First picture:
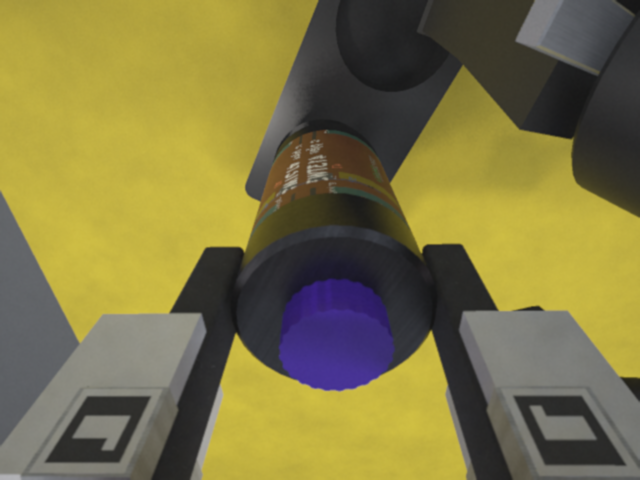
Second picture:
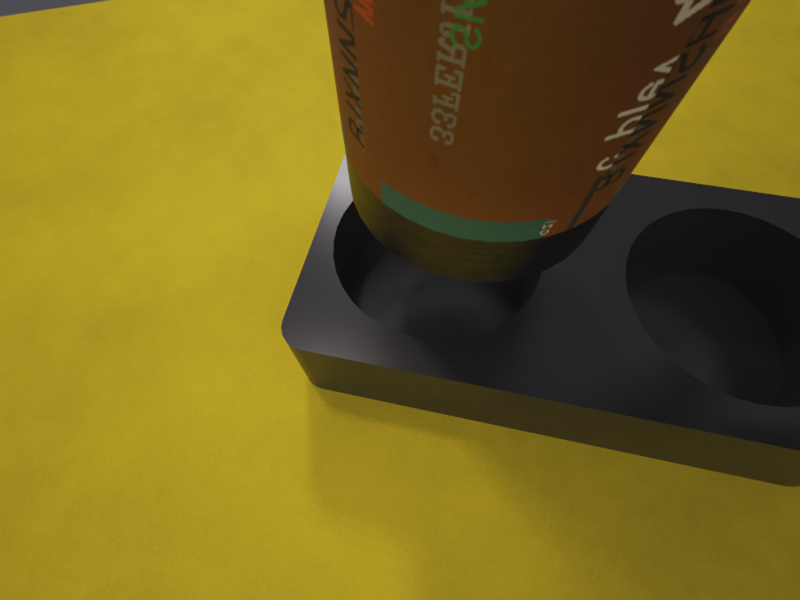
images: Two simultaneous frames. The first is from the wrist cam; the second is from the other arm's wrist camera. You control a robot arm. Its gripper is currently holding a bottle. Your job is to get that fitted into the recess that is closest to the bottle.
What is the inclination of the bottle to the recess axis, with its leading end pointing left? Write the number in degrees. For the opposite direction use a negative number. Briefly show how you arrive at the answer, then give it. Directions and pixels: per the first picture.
Leading end at (326, 177)
50 mm back along its center line: (328, 220)
If it were straight, that would be at (323, 220)
The difference has a component of 5.0 px right
At about 2.36 px/mm, that's 5.0 / 2.36 = 2.1 mm
Its rear end leans asin(2.1 / 50) = 2° that way, so its leading end points left
Answer: +2

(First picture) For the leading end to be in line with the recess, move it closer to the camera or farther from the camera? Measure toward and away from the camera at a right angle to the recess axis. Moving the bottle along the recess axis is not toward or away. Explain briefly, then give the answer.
The first picture: leading end at (326, 177), recess at (323, 171)
The second picture: leading end at (473, 178), recess at (437, 244)
Let g be the gap along the axis, d the offset away from the first picture's camera, and s the offset to the right in the first picture
s ≈ 1.6 mm
In the first picture it looks 3.4 mm out along the axis: 0.34 g + 0.94 d - 0.01 s = 3.4
In the second picture it looks 16.4 mm out along the axis: 0.59 g - 0.25 d - 0.77 s = 16.4
Solving: g = 27.2 mm, d = -6.2 mm
Answer: farther

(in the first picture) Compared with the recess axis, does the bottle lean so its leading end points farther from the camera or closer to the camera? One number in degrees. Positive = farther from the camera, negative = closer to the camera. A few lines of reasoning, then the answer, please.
Leading end at (326, 177)
50 mm back along its center line: (328, 220)
If it were straight, that would be at (323, 220)
The difference has a component of 0.8 px closer to the camera
At about 2.1 px/mm, that's 0.8 / 2.1 = 0.4 mm
Its rear end leans asin(0.4 / 50) = 0° that way
Answer: 0
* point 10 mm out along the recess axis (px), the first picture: (323, 177)
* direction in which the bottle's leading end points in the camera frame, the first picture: [-0.02, -0.51, 0.86]
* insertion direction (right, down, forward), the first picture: [0.02, -0.52, 0.86]
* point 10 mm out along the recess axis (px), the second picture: (440, 222)
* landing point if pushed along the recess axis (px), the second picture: (460, 245)
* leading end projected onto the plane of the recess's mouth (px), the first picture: (327, 161)

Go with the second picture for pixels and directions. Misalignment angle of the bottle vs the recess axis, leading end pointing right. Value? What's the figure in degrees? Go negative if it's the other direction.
-1
